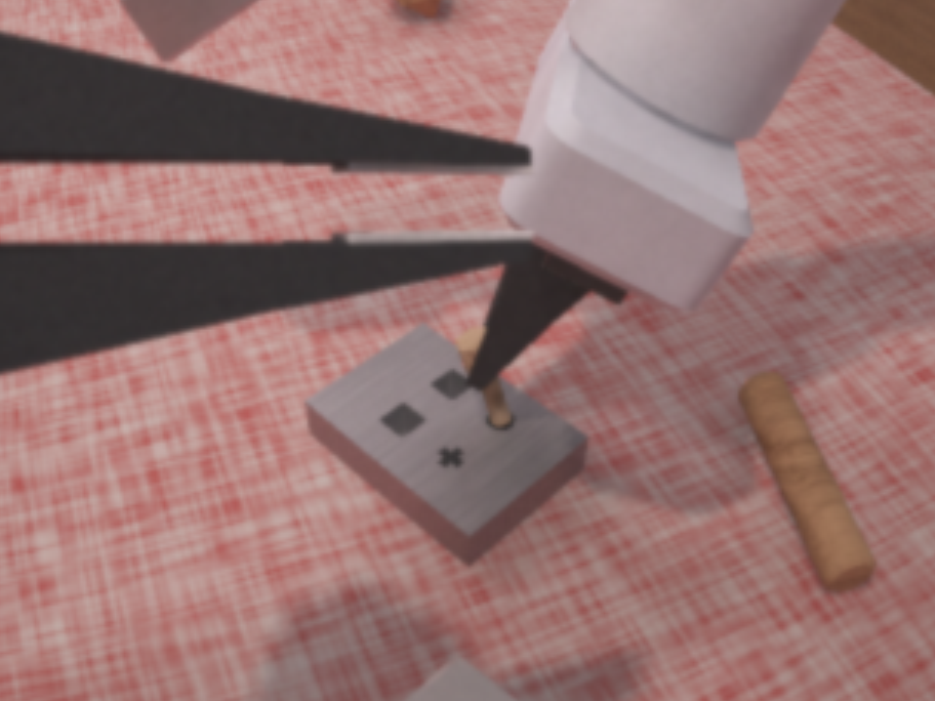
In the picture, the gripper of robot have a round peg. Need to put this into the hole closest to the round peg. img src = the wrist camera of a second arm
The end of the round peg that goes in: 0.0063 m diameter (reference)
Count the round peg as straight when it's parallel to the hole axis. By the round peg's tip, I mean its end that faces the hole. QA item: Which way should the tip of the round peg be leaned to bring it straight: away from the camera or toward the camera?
The tip should be leaned 11° away from the camera.
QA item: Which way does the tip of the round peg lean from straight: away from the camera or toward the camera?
The tip leans 11° toward the camera.
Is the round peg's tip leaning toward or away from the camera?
It's leaning toward the camera.
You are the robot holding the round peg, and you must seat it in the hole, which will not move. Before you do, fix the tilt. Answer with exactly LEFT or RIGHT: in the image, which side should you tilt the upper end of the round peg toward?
RIGHT
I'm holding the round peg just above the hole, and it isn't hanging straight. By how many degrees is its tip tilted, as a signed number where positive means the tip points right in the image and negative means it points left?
17°
